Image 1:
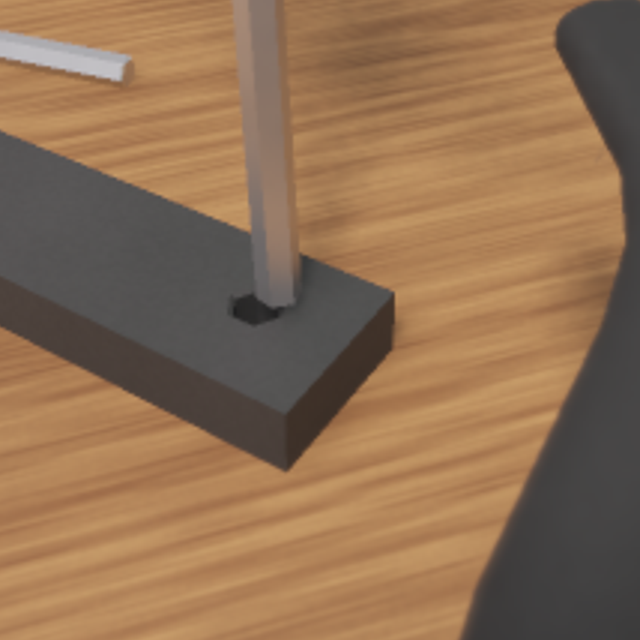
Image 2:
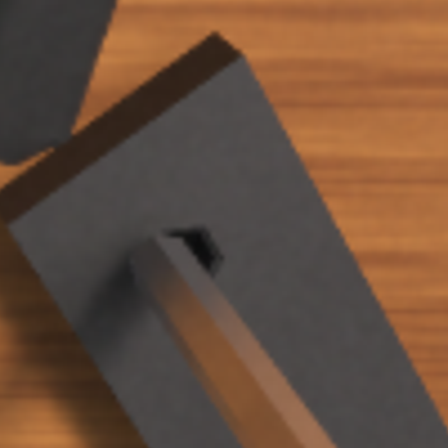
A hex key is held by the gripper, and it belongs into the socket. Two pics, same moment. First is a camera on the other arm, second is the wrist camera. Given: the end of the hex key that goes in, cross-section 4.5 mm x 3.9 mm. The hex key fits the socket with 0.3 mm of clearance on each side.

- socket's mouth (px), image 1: (256, 304)
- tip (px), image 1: (279, 296)
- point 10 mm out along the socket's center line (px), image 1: (253, 222)
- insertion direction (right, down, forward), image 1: [0.04, 0.84, 0.54]
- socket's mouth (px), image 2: (182, 264)
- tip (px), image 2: (157, 260)
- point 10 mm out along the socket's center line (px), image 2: (219, 309)
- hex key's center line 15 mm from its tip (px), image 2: (215, 343)
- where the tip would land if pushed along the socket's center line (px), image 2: (154, 257)
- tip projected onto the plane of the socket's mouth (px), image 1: (279, 303)
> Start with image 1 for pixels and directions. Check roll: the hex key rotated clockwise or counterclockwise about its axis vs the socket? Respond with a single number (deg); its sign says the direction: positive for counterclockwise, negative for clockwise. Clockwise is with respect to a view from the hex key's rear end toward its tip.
-16
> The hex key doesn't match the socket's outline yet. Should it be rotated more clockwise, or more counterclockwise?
It should be rotated more counterclockwise.
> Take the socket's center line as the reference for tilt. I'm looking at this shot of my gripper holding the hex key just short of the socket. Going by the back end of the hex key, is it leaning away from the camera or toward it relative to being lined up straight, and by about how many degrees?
Away from the camera, 3°
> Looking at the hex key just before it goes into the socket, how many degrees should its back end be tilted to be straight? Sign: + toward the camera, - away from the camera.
+3°
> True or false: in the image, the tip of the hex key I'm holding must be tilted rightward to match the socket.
False
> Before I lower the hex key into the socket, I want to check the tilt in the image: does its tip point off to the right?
Yes
